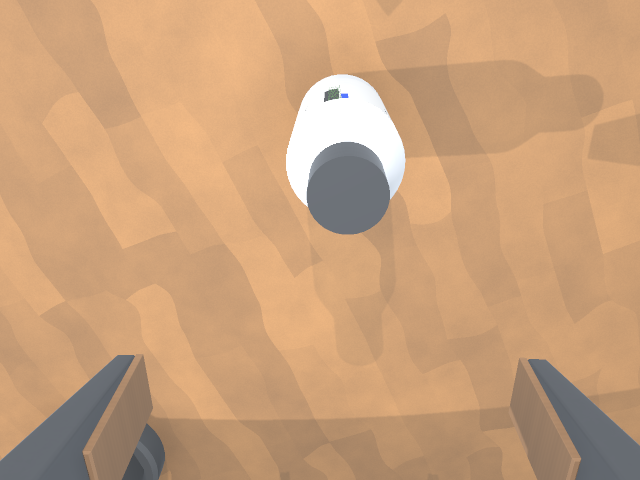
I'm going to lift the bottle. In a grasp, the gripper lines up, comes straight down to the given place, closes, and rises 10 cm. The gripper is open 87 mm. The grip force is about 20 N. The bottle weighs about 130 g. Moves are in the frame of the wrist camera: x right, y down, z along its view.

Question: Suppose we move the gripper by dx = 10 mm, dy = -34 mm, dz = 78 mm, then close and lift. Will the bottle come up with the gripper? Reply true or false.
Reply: false
